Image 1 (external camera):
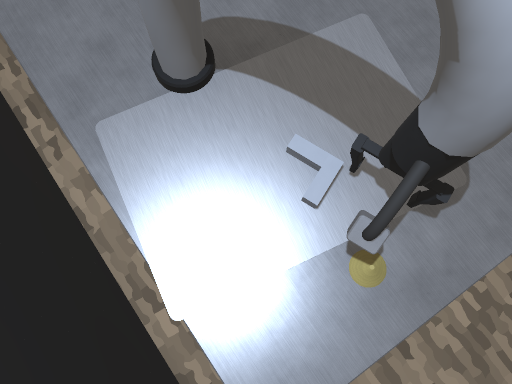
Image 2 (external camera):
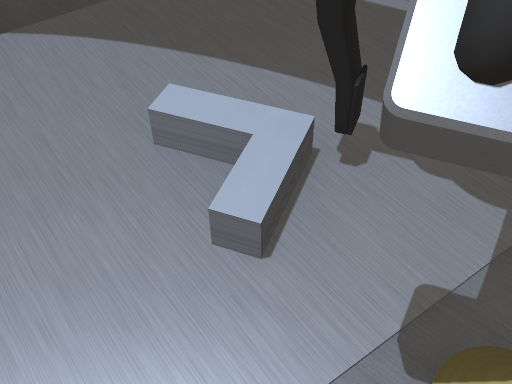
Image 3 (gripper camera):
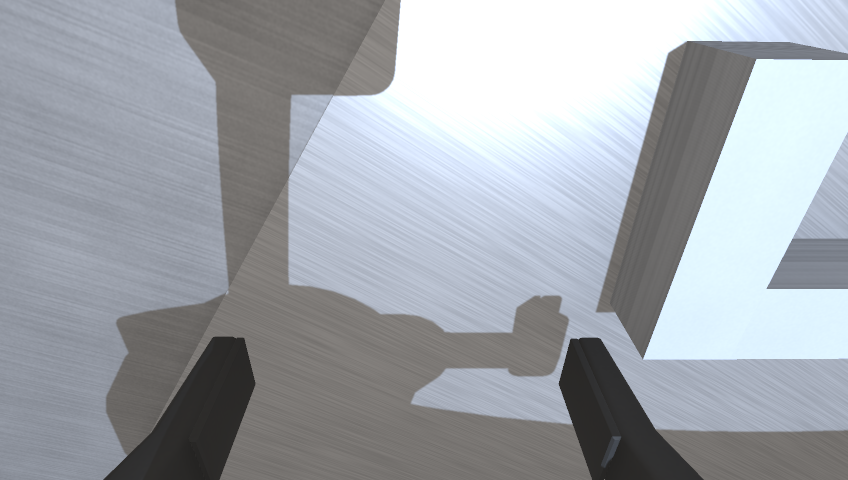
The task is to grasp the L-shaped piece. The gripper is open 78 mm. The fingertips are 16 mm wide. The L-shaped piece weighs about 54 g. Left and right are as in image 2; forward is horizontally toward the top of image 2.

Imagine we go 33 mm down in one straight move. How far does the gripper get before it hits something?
About 21 mm
